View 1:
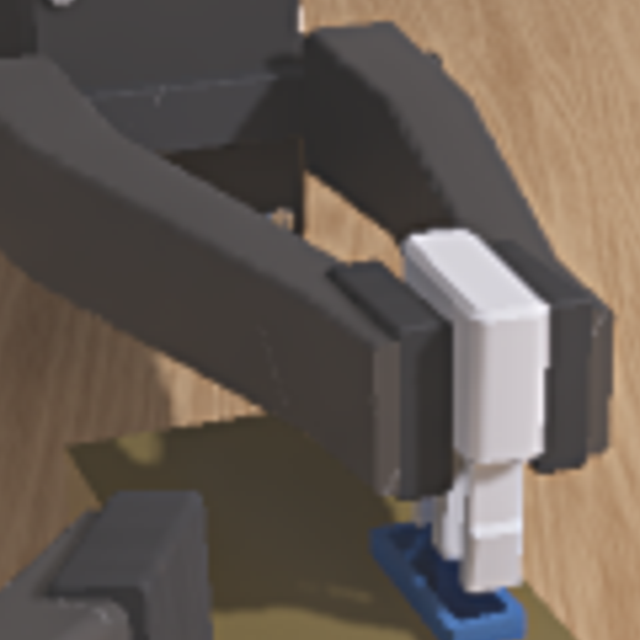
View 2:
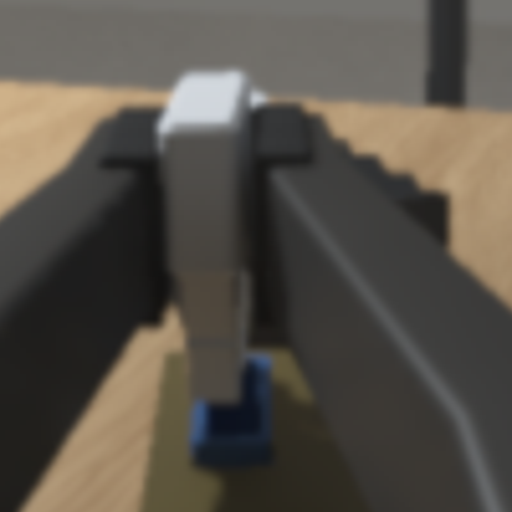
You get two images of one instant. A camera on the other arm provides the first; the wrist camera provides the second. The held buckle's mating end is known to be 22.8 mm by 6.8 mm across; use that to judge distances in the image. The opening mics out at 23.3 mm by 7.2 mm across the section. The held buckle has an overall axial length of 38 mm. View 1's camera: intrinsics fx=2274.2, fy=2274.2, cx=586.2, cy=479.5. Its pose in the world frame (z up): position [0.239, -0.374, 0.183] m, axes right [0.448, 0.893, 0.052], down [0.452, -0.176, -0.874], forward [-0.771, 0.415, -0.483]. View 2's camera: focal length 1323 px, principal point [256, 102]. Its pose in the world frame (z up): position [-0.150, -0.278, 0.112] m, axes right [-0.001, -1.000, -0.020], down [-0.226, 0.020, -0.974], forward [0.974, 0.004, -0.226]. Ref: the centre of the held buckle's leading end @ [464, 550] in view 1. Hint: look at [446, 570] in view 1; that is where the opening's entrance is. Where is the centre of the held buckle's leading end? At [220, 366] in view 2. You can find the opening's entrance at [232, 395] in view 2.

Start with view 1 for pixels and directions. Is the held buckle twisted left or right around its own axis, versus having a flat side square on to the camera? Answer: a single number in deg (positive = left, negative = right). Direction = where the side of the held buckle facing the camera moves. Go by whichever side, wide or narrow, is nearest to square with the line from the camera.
-21
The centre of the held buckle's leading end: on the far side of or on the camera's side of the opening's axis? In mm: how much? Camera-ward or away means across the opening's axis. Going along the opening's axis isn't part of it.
camera's side, 0.8 mm
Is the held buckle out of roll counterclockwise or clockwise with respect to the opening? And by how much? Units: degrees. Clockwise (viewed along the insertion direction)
clockwise, 3°
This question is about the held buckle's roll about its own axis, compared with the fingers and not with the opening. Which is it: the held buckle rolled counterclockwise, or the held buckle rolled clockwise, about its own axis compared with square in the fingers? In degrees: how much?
clockwise, 3°
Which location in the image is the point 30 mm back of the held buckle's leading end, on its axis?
[471, 328]
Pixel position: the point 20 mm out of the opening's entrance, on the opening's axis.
[449, 429]
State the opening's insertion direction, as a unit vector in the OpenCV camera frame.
[-0.05, 0.87, 0.48]
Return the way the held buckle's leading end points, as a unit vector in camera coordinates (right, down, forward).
[-0.05, 0.89, 0.45]
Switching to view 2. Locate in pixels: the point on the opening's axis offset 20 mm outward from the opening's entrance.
[229, 254]
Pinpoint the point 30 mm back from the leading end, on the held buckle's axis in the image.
[209, 154]
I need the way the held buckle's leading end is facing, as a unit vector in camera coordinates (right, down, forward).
[0.04, 0.97, 0.26]
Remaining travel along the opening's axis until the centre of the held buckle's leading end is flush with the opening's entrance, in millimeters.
3.5 mm
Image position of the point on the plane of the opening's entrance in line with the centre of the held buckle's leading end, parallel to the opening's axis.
[220, 390]
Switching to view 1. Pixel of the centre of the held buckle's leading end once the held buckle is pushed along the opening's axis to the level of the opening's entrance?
[463, 574]
